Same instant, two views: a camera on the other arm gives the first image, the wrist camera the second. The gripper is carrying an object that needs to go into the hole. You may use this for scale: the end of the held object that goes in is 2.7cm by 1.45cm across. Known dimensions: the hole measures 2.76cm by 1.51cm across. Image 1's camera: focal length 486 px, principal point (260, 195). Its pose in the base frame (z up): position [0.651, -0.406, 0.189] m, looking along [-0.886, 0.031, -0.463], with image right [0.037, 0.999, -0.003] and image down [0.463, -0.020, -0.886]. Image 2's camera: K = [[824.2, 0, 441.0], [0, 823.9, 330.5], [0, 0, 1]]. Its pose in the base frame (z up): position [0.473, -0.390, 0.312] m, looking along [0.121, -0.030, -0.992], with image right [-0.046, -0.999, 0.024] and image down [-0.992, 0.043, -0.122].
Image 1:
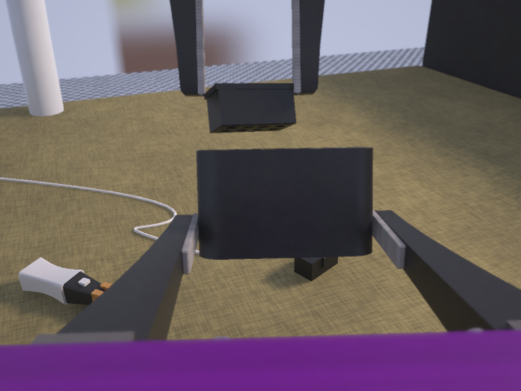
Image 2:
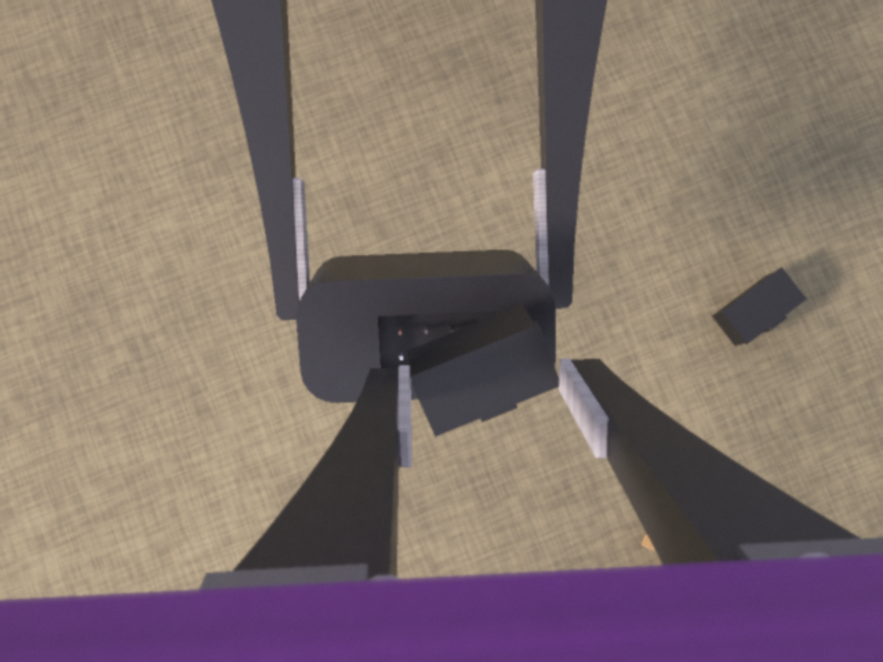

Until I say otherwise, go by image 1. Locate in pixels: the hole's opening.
(274, 148)
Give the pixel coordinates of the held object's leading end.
(252, 128)
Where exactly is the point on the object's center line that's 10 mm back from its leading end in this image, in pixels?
(250, 100)
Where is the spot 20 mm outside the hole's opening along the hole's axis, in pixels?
(274, 90)
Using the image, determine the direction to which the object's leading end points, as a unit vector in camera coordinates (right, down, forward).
[0.09, 1.00, -0.02]
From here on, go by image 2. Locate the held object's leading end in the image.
(475, 354)
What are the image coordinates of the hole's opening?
(440, 345)
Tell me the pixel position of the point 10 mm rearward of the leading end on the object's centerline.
(482, 373)
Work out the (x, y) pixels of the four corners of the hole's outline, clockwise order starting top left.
(377, 316), (499, 310), (500, 374), (381, 379)
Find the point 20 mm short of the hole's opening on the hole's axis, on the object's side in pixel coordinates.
(443, 371)
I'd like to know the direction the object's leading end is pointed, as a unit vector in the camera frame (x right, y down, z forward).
[-0.12, -0.36, 0.92]
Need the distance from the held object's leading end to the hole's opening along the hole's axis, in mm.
7.1 mm
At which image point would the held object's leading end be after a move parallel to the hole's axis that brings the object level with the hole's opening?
(473, 346)
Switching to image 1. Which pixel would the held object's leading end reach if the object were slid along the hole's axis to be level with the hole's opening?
(253, 149)
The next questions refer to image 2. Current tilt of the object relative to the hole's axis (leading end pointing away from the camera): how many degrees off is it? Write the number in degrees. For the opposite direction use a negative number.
-8
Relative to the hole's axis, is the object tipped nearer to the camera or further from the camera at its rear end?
Further
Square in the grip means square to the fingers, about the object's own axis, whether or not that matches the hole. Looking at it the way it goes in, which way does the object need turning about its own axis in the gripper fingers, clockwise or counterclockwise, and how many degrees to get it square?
20° clockwise
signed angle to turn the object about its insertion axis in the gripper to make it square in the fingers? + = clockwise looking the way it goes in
+20°
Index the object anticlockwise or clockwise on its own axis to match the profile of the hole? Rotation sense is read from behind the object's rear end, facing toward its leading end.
Clockwise
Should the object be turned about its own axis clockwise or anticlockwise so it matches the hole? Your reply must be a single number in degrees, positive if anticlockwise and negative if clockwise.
-20
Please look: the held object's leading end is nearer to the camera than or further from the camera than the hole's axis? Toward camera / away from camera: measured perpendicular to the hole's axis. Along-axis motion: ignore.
Further
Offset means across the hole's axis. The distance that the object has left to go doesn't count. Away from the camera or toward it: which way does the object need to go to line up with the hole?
toward
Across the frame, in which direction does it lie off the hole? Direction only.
right
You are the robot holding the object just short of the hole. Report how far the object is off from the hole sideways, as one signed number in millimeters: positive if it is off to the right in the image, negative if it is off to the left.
+7.4 mm
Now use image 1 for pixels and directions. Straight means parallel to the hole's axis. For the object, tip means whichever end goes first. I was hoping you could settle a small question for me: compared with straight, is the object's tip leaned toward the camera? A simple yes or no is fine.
Yes
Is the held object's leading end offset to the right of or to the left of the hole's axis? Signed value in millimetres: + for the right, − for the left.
-7.6
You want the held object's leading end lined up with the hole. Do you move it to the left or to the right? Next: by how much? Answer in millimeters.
Right, 7.6 mm
